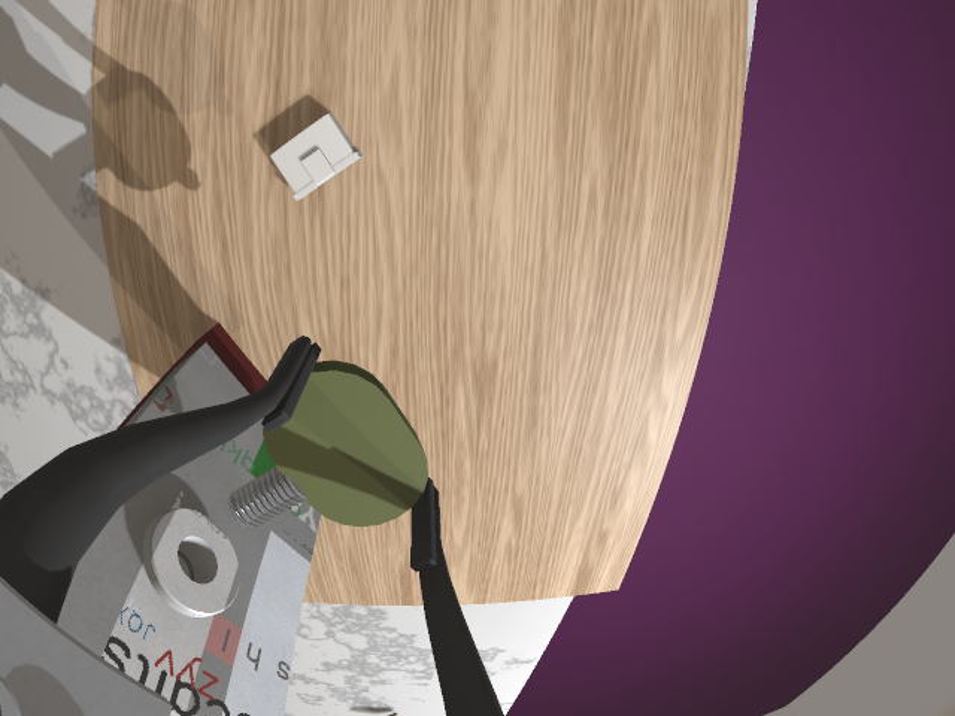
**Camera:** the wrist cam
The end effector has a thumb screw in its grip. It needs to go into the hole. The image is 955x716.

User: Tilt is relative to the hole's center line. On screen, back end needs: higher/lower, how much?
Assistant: Lower, 2°
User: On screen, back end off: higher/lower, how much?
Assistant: Higher, 2°
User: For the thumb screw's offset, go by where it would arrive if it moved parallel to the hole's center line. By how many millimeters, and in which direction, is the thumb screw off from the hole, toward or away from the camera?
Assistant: 13 mm away from the camera
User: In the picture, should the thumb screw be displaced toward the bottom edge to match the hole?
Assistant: Yes
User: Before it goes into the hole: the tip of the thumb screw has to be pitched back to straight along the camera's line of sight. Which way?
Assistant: Away from the lens
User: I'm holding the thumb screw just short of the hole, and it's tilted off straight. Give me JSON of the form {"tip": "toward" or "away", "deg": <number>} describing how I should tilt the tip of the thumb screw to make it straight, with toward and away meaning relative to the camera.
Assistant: {"tip": "away", "deg": 13}
